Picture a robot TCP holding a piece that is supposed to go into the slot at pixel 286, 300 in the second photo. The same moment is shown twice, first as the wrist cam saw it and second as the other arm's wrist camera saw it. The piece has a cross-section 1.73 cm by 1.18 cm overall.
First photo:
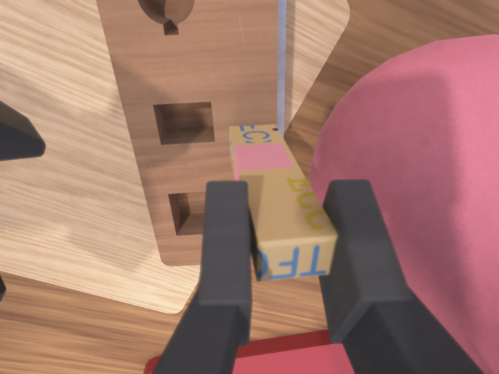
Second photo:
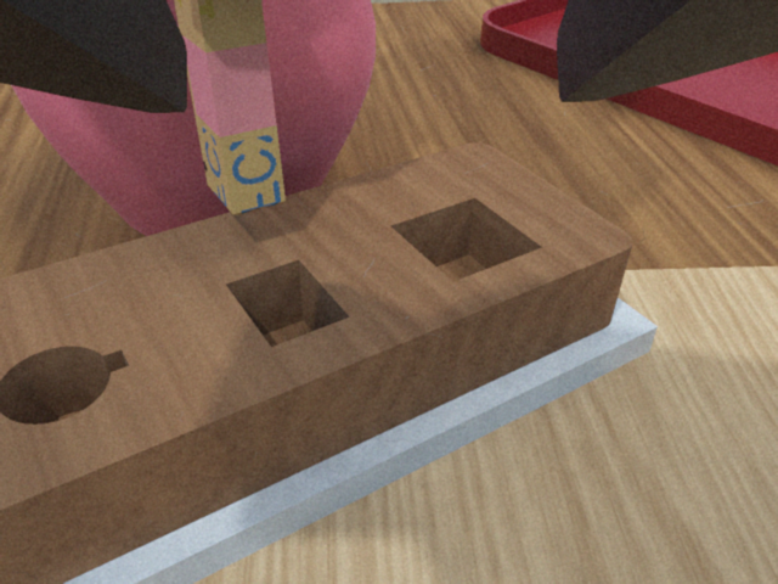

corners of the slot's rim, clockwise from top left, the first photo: [152, 104], [211, 101], [215, 141], [160, 144]
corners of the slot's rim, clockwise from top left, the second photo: [225, 284], [298, 259], [350, 317], [271, 347]
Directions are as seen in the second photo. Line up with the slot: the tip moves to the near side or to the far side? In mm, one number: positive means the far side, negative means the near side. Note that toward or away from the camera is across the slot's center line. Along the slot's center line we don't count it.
-26
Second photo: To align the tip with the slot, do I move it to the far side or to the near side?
near side
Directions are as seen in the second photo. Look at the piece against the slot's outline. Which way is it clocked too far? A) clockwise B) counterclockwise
A
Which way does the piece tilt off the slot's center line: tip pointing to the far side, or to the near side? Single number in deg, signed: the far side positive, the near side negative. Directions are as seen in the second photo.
-5.4
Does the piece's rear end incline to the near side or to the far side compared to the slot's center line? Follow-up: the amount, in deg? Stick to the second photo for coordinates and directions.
5.4 degrees to the far side
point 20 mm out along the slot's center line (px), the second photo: [278, 216]
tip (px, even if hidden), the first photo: [251, 139]
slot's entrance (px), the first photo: [185, 124]
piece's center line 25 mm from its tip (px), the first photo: [263, 171]
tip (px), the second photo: [246, 195]
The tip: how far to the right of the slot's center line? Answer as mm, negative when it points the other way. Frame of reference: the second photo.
-6
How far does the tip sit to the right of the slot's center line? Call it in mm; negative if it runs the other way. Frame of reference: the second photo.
-6
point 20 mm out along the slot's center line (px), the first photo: [178, 145]
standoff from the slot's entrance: 10 mm
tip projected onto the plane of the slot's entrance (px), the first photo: [250, 129]
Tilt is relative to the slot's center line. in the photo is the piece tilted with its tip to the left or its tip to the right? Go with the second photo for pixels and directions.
right
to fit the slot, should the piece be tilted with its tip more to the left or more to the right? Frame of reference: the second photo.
left
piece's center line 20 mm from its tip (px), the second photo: [232, 107]
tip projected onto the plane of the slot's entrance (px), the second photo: [250, 233]
